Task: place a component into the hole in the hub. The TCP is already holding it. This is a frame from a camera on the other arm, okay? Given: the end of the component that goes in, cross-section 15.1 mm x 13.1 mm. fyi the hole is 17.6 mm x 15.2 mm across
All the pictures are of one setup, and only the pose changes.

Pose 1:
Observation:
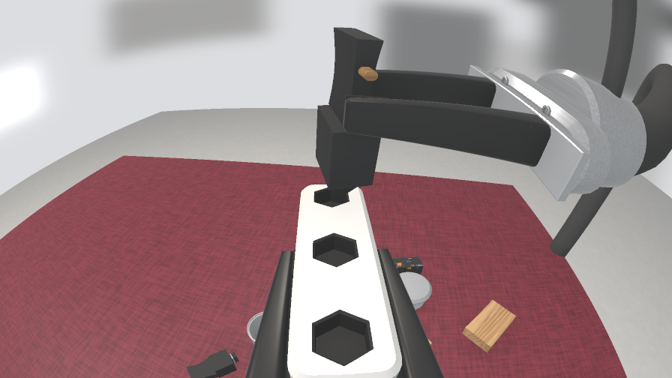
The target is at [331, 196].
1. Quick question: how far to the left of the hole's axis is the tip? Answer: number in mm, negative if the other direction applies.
-4.5

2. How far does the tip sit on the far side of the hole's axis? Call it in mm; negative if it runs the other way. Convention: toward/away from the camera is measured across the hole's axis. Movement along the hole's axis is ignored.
-2.2

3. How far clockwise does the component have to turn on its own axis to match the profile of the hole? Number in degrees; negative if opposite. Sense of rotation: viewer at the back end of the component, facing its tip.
13
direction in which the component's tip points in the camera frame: [-0.07, 0.77, 0.63]
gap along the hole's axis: 7.9 mm

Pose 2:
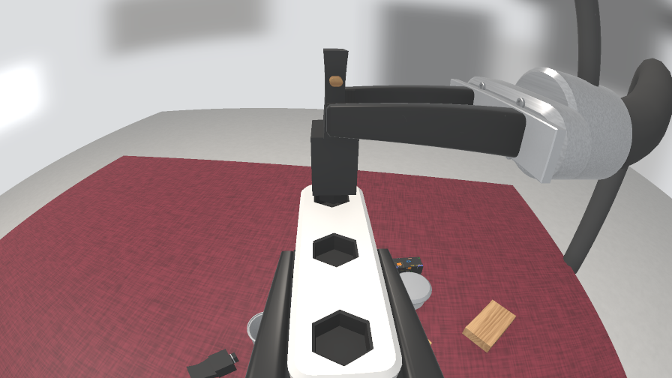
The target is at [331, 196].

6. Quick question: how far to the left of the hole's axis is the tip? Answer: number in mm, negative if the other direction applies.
-0.8

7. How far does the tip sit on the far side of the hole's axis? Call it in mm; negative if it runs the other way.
0.0

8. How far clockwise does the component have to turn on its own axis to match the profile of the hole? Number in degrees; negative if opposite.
0
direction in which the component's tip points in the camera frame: [-0.01, 0.87, 0.50]
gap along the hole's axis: 0.2 mm

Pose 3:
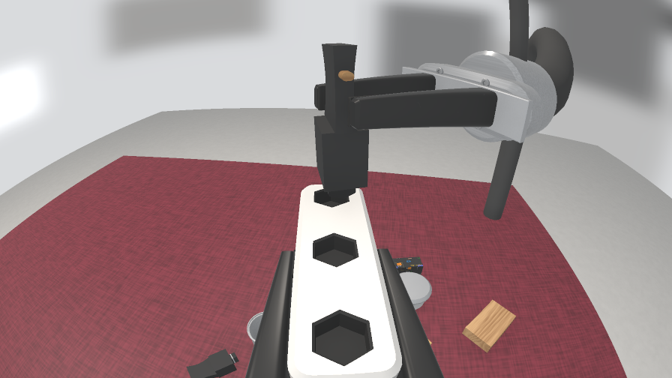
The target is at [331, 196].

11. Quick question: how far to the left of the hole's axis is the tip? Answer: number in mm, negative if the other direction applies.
-4.5

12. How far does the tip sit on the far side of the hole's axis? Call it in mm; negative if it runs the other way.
1.4

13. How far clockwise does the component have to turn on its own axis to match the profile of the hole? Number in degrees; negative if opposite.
8
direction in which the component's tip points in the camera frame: [0.03, 0.86, 0.52]
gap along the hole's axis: 2.4 mm

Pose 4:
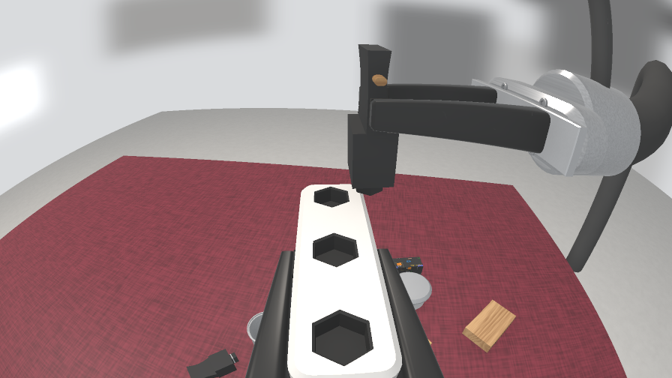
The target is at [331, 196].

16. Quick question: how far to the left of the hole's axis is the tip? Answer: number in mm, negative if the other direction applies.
-18.0

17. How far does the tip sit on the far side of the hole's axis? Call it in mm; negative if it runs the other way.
7.0

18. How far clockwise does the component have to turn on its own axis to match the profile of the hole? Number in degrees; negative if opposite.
0
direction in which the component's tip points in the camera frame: [0.02, 0.83, 0.55]
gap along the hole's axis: 1.8 mm

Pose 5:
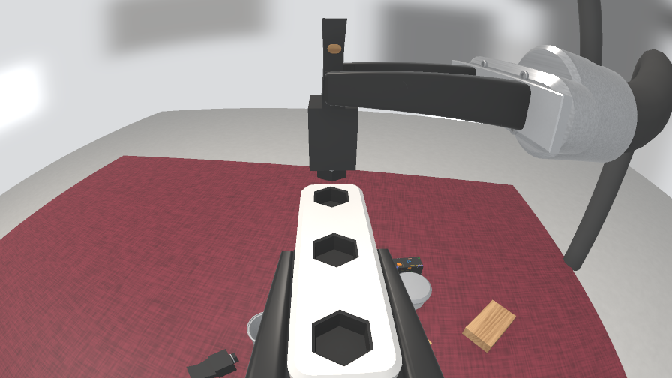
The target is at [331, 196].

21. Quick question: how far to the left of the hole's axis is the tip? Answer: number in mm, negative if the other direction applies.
0.0

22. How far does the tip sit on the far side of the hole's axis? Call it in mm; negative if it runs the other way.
0.0

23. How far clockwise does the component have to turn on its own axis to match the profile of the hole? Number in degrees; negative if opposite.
0
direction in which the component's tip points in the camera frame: [-0.01, 0.86, 0.50]
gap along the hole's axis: 12.0 mm

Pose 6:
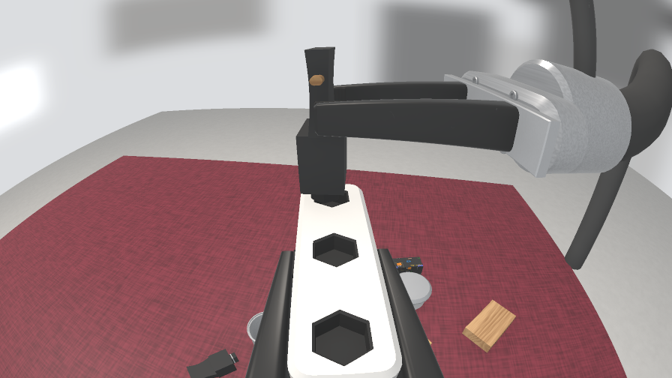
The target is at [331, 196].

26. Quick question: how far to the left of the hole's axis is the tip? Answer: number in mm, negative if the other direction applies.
2.7

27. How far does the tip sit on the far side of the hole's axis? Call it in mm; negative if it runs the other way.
-0.3

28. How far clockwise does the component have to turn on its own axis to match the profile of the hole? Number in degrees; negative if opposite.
-7
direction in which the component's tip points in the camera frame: [0.01, 0.86, 0.50]
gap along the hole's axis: 0.8 mm

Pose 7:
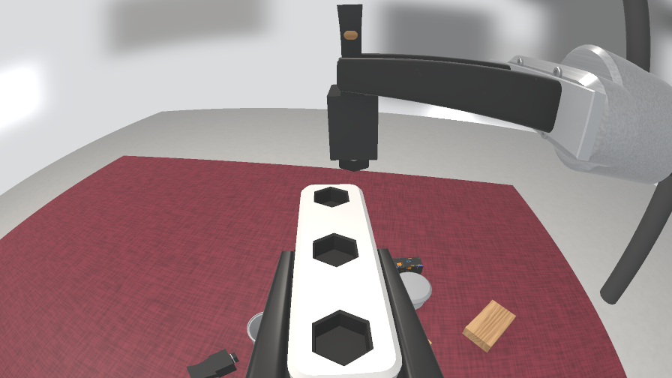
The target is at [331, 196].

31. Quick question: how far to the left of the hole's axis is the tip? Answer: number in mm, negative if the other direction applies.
-10.2

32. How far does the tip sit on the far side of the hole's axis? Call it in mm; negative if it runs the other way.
0.0

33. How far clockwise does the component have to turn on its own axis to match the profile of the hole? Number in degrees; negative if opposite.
-6
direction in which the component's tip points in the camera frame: [0.04, 0.86, 0.51]
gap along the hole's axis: 17.3 mm
